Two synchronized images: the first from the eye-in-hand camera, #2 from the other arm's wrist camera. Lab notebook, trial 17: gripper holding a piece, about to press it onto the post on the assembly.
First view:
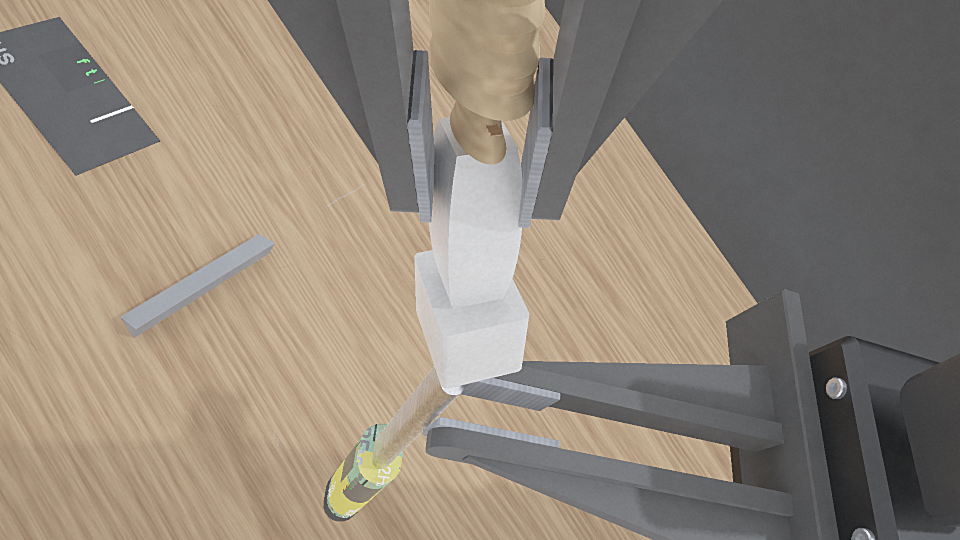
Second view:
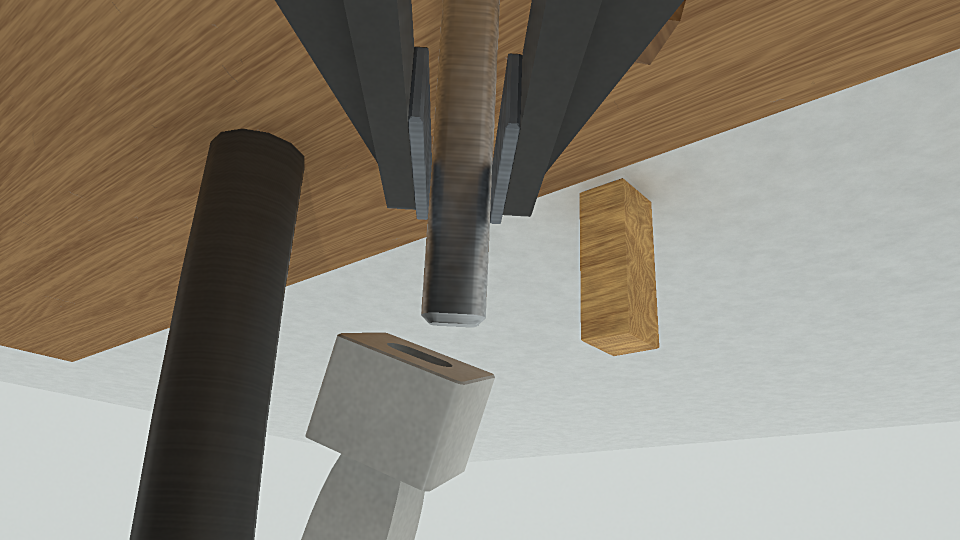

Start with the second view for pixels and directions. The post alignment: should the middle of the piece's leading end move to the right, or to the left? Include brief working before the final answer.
Leading end at (419, 354), post at (453, 325)
Gap along the axis ≈ 4.4 mm
Pushed straight on, it lands at (421, 322)
Its miss has a component of 31.2 px to the left
Scale that way ≈ 7.3 px/mm
Offset = 31.2 / 7.3 = 4.3 mm
So: Right
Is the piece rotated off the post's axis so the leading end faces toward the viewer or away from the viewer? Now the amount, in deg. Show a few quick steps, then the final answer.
If it were straight, the piece would be seen about 82° from end-on
It's seen about 100° from end-on
Its back end leans 100 - 82 = 18° away from the viewer, so its leading end points toward the viewer
So: 18 degrees toward
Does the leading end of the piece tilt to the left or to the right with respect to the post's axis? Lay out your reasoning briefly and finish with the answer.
Leading end at (419, 354)
20 mm back along its center line: (374, 493)
If it were straight, that would be at (409, 510)
The difference has a component of 37.6 px to the left
At about 7.62 px/mm, that's 37.6 / 7.62 = 4.9 mm
Its back end leans asin(4.9 / 20) = 14° that way, so its leading end points to the right
So: Right
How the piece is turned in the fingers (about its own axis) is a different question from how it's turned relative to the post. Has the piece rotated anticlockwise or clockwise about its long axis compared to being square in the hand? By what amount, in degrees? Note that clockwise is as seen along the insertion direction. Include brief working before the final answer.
Across its leading end, its midline runs from (361, 332) to (481, 378)
Square in the fingers, that would run from (353, 333) to (485, 375)
So it's rolled about 19° anticlockwise
So: 19 degrees anticlockwise
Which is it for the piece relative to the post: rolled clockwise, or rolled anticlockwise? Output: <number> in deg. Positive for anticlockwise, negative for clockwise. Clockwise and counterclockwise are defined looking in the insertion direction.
19
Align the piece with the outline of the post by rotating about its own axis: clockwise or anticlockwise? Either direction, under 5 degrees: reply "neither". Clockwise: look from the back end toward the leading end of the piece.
Clockwise
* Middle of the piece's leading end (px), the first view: (467, 339)
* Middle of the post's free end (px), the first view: (455, 369)
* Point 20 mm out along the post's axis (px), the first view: (493, 327)
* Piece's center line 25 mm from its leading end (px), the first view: (472, 236)
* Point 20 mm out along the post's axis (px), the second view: (444, 476)
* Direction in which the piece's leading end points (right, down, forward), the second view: [0.31, -0.95, -0.03]
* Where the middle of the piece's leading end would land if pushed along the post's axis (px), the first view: (459, 347)
